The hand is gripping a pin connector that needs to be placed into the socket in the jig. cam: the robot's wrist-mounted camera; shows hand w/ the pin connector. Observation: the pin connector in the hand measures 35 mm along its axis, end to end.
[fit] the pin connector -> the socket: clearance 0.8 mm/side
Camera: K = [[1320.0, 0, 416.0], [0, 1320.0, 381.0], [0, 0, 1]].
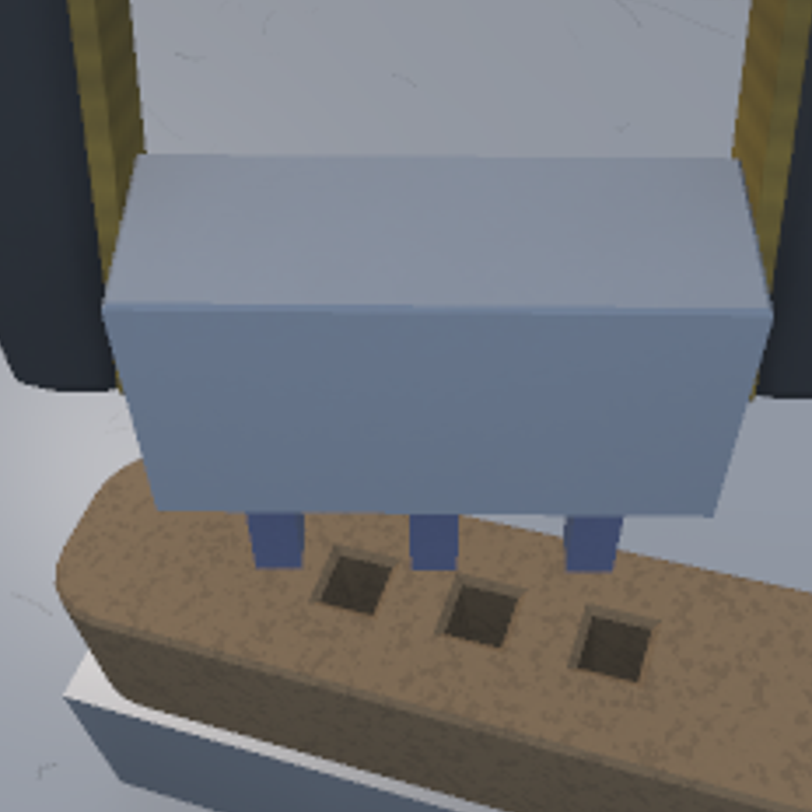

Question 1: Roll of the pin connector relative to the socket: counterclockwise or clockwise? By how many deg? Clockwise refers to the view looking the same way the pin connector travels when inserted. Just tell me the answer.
counterclockwise, 18°

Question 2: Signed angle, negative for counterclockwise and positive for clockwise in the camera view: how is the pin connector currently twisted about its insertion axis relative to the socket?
-18°

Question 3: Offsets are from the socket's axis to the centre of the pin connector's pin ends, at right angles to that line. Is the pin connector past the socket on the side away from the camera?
No

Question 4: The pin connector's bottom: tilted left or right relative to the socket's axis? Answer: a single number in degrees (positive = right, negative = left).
-6

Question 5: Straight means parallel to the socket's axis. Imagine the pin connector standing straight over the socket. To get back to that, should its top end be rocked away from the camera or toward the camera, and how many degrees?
Away from the camera, 2 degrees.

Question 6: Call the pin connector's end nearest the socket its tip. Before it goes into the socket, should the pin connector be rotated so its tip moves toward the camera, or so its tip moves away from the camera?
It should be rotated so its tip moves toward the camera.

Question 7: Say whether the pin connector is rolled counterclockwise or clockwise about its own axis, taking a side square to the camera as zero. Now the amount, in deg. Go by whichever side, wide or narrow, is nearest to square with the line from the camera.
0°
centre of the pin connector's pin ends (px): (434, 550)
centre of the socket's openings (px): (480, 611)
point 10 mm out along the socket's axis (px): (471, 548)
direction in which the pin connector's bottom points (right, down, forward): [0.01, 0.64, 0.77]
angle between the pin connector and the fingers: 20°
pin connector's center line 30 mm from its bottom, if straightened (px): (383, 278)
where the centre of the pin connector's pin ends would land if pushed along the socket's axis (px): (451, 644)
